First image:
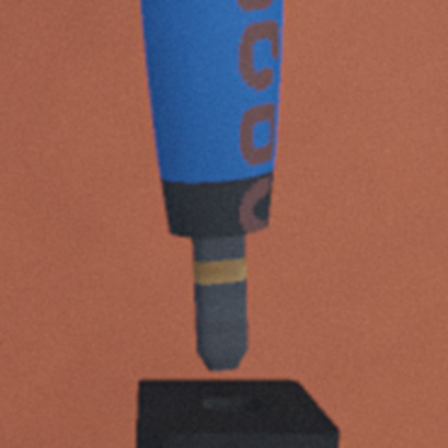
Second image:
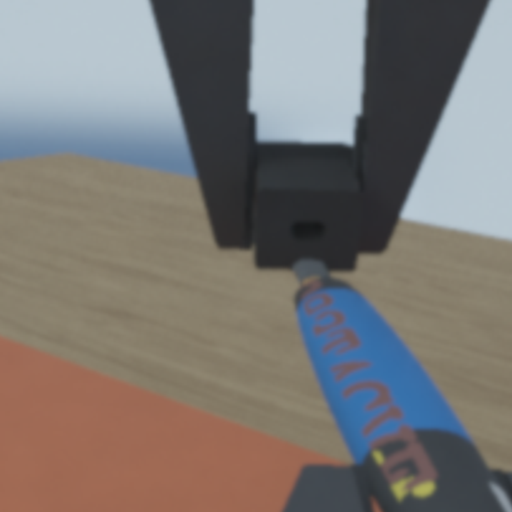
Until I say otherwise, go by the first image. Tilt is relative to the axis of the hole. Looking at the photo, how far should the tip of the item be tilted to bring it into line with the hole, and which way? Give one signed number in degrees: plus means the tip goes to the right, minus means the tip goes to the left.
-5°
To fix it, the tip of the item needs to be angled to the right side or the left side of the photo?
It needs to be angled to the left side.
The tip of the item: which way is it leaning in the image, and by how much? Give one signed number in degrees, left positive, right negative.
-5°
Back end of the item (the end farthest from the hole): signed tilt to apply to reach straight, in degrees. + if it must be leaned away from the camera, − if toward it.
7°
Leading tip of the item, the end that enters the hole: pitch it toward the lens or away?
Toward the lens
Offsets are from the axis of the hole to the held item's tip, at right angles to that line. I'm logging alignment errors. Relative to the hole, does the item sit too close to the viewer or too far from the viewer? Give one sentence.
It sits too far from the viewer.
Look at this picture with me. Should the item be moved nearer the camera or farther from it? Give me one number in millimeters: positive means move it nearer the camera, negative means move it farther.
+5.3 mm
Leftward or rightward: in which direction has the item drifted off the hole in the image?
Leftward
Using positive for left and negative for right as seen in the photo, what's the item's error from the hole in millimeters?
+1.3 mm
